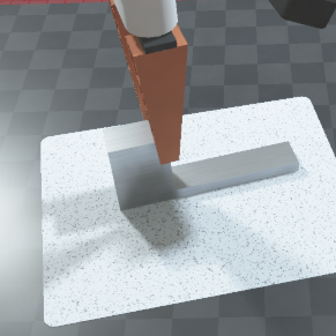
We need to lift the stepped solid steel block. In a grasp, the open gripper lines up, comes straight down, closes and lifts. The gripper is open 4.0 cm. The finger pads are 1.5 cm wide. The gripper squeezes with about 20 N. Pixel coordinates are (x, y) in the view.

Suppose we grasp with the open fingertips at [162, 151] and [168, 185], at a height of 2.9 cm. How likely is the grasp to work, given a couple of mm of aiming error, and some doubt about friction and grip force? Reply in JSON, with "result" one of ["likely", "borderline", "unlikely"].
{"result": "borderline"}
